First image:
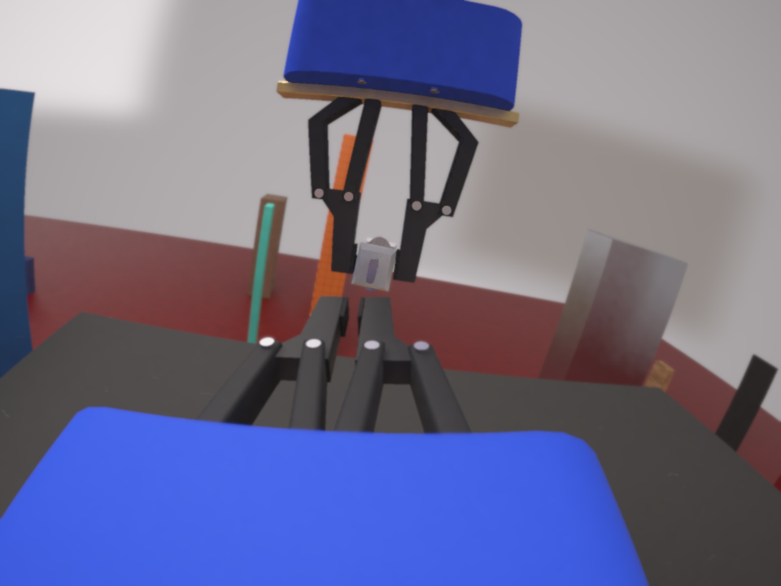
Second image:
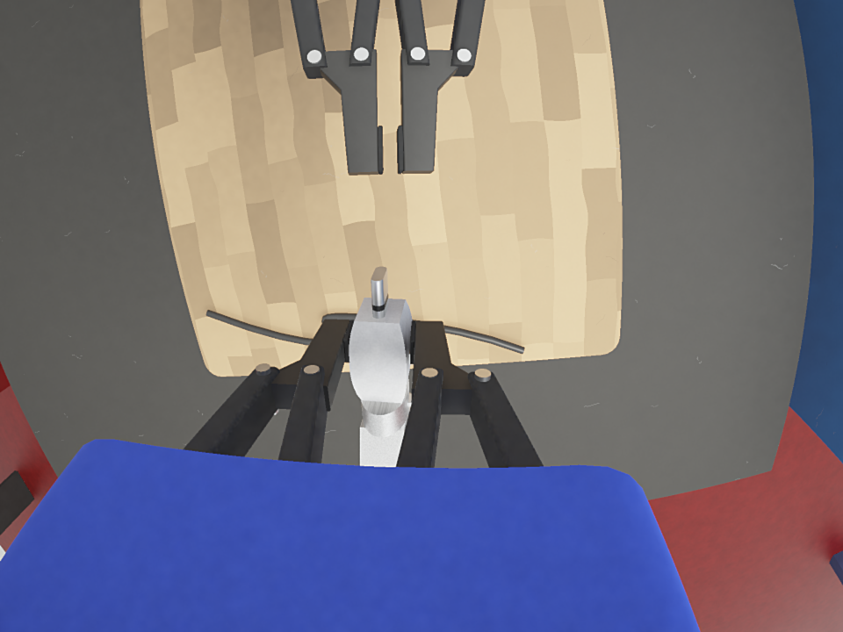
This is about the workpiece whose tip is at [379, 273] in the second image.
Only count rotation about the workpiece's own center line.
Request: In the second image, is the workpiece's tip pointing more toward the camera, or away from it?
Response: toward
